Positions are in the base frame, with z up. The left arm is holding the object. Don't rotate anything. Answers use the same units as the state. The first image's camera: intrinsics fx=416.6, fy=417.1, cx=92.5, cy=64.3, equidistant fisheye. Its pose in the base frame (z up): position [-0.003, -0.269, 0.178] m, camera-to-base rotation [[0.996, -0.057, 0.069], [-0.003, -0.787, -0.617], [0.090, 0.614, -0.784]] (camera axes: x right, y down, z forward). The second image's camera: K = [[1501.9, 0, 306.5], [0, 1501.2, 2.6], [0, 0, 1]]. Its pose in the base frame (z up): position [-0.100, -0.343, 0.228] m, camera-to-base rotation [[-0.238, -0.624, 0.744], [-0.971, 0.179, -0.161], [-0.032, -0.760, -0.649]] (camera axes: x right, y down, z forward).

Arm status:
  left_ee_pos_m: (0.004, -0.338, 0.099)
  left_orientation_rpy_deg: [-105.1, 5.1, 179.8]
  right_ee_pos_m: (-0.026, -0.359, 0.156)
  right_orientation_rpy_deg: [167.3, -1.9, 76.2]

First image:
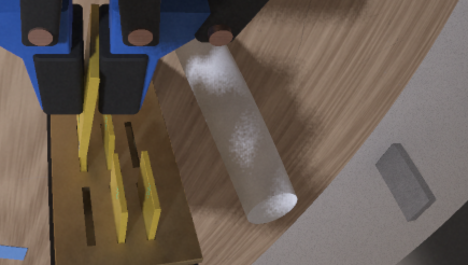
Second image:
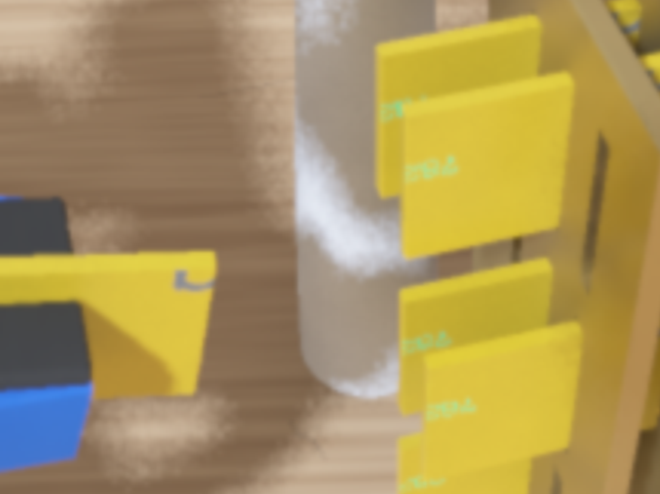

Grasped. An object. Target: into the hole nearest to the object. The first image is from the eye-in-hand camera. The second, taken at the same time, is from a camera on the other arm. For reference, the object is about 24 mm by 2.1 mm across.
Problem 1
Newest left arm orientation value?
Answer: [-105.1, 5.1, 179.8]
